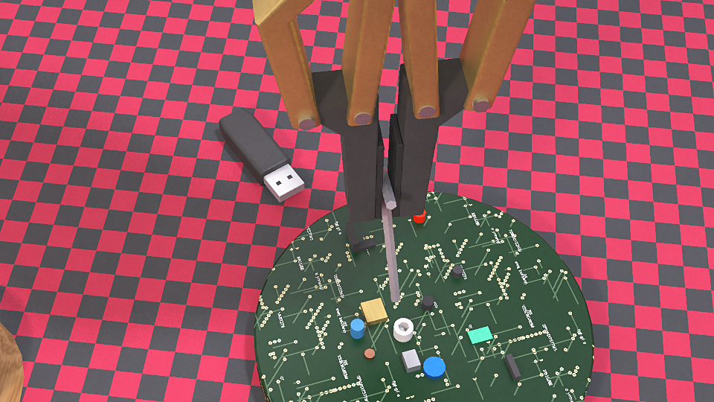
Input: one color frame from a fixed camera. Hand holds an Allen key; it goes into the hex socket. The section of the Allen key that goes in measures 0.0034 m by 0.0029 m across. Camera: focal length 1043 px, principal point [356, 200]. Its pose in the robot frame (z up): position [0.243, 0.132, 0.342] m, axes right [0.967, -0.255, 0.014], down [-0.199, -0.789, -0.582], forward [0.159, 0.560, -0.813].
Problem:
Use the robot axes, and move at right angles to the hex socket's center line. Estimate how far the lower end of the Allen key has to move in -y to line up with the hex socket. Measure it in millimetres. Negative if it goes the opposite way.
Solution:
-0.2
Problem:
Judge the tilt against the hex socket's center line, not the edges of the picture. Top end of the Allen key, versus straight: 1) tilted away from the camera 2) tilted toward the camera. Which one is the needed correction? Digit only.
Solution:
2
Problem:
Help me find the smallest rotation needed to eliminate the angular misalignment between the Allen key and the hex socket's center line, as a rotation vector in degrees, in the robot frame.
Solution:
[21, 1, 0]
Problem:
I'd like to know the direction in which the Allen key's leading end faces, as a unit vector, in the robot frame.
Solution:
[0.02, -0.36, -0.93]
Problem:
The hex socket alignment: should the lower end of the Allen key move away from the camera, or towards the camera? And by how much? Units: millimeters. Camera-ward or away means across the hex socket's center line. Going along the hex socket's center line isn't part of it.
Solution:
Away, 1.5 mm
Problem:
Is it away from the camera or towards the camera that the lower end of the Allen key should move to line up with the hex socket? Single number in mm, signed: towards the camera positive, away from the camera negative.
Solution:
-1.5
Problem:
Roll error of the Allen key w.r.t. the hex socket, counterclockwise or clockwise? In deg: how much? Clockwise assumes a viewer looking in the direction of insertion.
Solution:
Can't tell exactly from this view: probably between 23.0 degrees clockwise and 5.0 degrees counterclockwise. I'd look again from closer, or from another side.
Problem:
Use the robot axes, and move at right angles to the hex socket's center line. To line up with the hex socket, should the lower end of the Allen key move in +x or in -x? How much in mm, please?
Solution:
+x, 3.9 mm
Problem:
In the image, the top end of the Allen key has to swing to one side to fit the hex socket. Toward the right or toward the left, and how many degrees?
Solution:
Toward the right, 8.7°
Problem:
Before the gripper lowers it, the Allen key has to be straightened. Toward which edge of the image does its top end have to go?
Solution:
Right
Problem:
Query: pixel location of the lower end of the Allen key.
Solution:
[395, 299]
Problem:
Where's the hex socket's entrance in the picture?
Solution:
[403, 326]
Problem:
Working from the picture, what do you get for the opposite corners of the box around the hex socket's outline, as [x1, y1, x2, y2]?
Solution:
[398, 321, 409, 331]
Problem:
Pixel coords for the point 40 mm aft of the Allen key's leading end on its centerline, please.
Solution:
[385, 201]
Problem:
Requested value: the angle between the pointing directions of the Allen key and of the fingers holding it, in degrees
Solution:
19.9 degrees
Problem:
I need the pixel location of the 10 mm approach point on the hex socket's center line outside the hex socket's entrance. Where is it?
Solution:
[405, 312]
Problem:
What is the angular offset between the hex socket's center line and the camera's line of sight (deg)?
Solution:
28.9 degrees
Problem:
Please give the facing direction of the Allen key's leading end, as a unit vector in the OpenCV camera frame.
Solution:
[0.10, 0.82, 0.56]
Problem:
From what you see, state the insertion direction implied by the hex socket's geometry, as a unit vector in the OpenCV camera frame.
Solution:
[-0.01, 0.58, 0.81]
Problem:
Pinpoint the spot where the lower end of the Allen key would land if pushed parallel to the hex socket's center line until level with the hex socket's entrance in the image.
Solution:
[393, 329]
